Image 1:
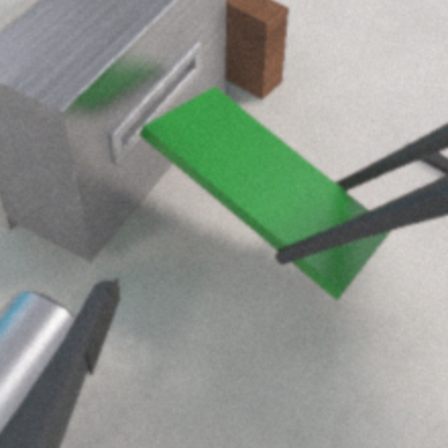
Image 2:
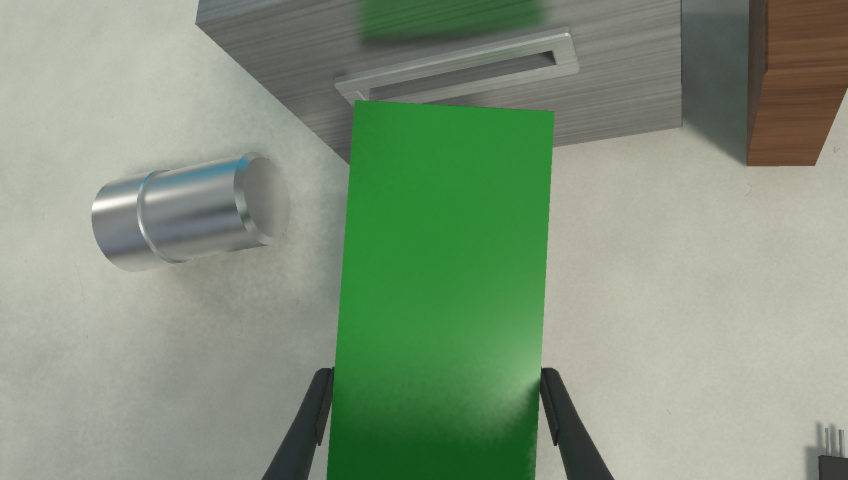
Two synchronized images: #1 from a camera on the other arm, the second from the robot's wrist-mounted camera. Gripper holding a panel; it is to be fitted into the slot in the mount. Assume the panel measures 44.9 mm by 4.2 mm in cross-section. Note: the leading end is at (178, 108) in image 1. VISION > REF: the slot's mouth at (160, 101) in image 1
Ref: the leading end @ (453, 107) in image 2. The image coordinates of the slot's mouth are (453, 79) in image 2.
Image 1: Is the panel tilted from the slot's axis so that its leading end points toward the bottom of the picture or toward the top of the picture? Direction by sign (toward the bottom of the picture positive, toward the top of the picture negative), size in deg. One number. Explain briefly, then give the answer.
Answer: Leading end at (178, 108)
50 mm back along its center line: (287, 197)
If it were straight, that would be at (304, 163)
The difference has a component of 38.3 px toward the bottom of the picture
At about 2.95 px/mm, that's 38.3 / 2.95 = 13.0 mm
Its tail end leans asin(13.0 / 50) = 15° that way, so its leading end points toward the top of the picture
Final answer: -15

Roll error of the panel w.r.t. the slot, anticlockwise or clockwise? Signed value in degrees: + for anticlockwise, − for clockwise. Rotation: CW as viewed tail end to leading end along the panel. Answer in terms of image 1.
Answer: -20

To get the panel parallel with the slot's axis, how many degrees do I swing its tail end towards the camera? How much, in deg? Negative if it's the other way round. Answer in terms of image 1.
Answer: 5
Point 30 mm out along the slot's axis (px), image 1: (233, 133)
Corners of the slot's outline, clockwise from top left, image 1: (195, 57), (195, 68), (123, 148), (121, 137)
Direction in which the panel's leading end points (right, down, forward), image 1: [-0.77, -0.61, 0.18]
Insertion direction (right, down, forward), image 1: [-0.89, -0.38, 0.27]
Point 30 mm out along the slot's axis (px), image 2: (453, 198)
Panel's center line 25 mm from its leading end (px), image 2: (447, 216)
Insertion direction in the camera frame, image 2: [0.01, -0.94, 0.34]
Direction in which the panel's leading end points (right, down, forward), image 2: [0.07, -1.00, 0.07]
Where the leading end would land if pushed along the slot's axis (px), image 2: (453, 79)
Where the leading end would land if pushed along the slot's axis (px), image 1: (160, 100)

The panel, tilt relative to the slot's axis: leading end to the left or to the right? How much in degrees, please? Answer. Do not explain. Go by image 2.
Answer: 4° right

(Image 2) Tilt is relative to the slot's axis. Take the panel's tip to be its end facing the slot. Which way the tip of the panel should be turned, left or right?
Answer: It should be turned to the left.
